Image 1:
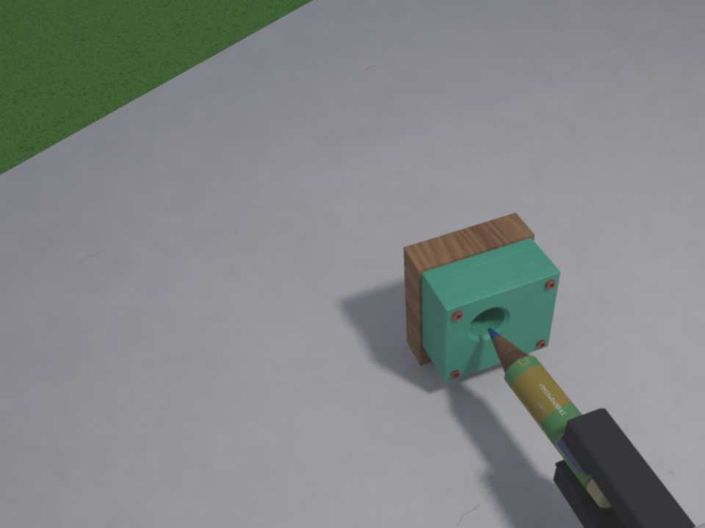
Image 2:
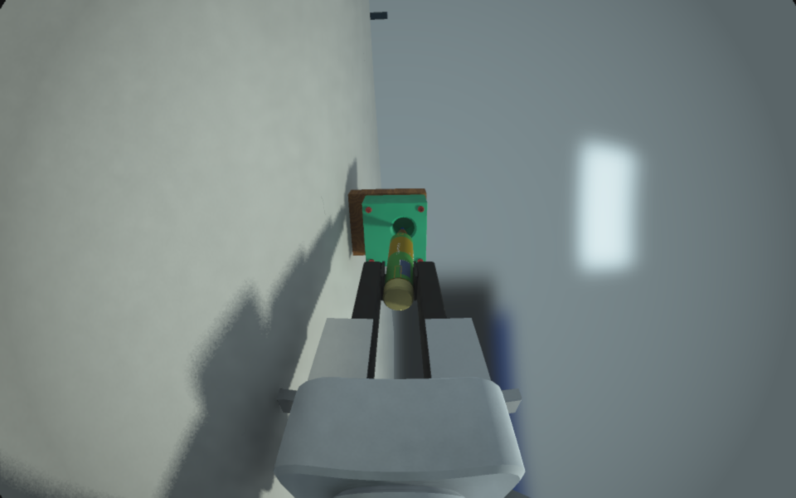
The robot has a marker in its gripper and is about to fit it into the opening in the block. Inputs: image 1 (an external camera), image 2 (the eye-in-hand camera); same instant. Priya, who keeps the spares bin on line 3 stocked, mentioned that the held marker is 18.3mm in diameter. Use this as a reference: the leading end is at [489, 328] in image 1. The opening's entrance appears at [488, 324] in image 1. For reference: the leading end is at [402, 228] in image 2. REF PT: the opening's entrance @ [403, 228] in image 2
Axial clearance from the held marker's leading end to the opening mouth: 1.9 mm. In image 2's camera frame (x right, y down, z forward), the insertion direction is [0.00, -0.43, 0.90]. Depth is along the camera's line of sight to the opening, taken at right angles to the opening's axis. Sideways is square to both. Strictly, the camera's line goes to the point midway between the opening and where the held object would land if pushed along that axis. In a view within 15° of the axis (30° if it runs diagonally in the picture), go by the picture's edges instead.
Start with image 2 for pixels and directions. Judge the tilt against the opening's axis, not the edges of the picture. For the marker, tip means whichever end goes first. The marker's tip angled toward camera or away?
toward

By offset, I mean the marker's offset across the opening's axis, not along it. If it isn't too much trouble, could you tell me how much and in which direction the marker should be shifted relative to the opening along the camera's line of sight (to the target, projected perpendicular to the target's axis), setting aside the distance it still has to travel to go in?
0.9 mm away from the camera

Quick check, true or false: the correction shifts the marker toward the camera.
False

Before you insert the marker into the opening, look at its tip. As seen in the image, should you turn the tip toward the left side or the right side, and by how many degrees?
The left side, 2 degrees

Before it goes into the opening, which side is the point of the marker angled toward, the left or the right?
It's angled toward the right.

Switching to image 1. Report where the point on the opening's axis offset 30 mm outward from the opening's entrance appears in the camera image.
[519, 368]

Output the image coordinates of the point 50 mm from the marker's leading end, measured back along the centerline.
[548, 405]

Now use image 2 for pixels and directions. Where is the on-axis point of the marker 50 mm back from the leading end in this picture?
[400, 257]

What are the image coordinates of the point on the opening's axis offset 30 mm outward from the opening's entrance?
[403, 242]

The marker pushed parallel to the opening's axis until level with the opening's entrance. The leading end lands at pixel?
[402, 227]

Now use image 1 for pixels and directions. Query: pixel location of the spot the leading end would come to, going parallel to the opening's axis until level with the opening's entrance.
[487, 326]
